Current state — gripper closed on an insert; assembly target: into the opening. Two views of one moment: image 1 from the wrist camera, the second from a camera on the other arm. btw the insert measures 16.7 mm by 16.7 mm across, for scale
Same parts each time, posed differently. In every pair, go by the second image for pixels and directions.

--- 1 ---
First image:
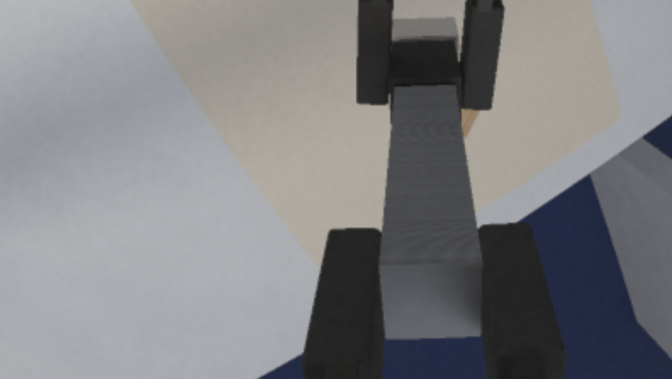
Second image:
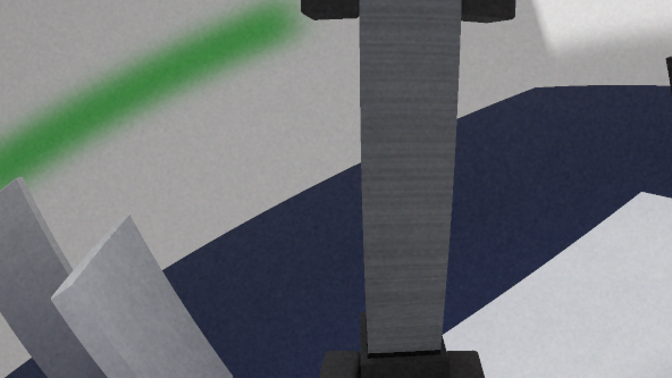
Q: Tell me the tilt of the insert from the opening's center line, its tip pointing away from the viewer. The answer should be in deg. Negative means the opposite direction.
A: 0
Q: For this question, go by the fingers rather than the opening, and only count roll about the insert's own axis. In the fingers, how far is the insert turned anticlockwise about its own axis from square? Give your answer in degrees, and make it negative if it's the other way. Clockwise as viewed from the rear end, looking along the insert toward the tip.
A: 0
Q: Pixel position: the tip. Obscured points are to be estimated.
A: (401, 329)

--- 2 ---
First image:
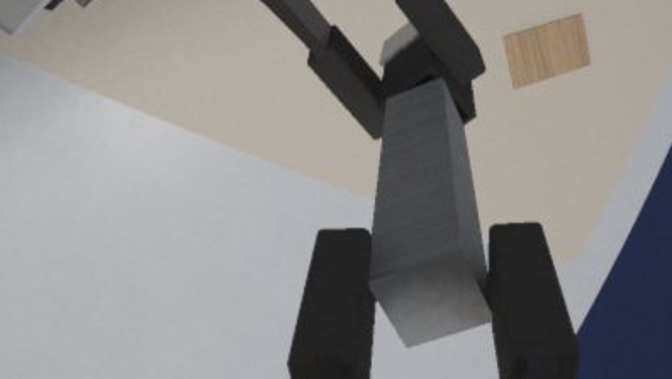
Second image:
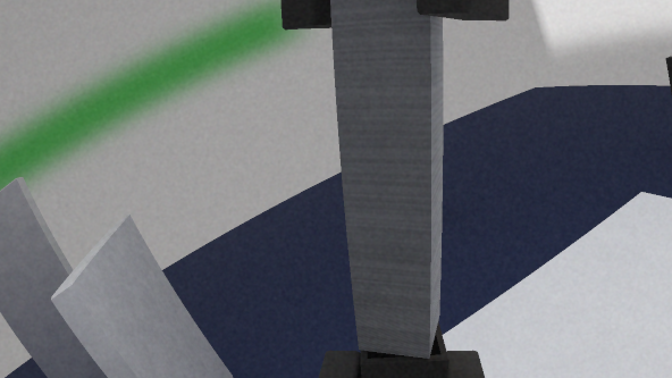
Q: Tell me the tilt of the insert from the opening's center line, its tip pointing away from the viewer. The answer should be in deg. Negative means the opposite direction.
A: 0
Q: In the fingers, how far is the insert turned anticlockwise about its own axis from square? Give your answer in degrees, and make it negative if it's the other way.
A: 21
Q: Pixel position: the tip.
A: (401, 331)

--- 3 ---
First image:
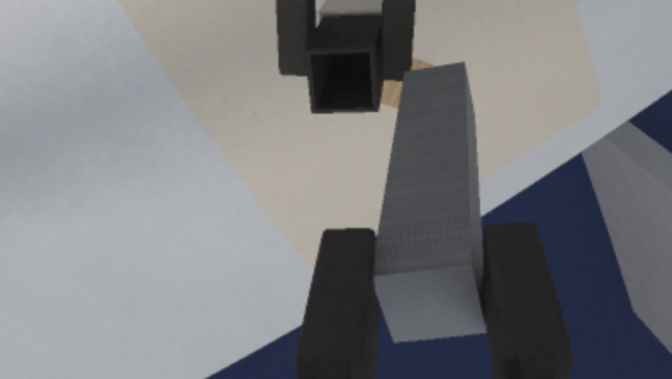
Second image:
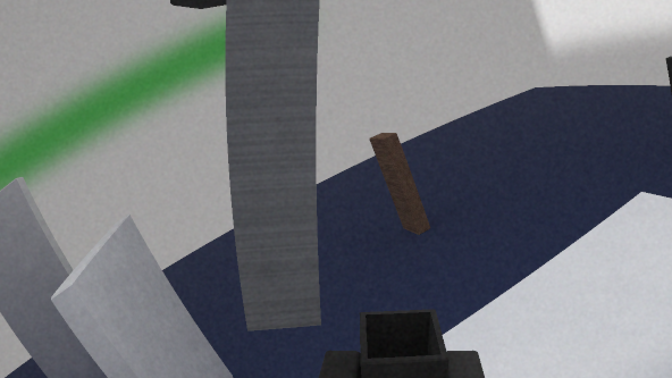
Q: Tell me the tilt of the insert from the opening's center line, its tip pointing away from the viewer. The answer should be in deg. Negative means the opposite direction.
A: -4
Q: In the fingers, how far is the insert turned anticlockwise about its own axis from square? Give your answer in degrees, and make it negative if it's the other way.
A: 10
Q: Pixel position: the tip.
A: (283, 308)
